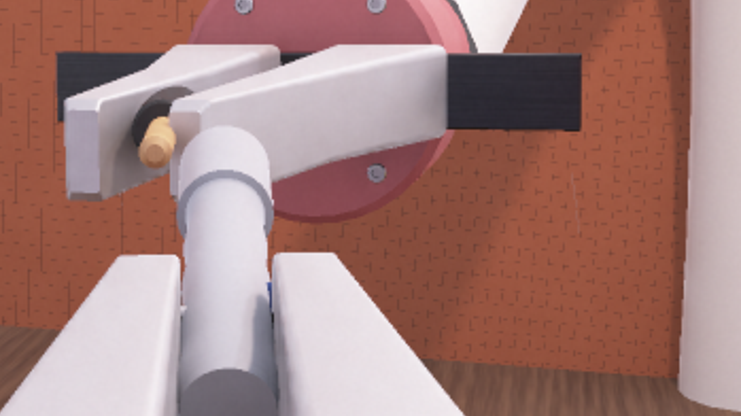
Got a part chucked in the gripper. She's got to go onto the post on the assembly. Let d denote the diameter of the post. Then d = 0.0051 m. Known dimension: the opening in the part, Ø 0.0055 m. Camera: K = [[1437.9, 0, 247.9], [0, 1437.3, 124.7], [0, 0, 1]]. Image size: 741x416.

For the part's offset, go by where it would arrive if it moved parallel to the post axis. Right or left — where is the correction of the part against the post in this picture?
Left
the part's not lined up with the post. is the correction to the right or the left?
to the left
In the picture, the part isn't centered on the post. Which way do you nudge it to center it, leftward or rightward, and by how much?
Leftward, 10.5 mm
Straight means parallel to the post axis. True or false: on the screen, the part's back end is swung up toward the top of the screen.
False
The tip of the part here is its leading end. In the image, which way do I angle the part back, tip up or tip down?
Tip down
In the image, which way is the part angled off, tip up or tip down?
Tip up
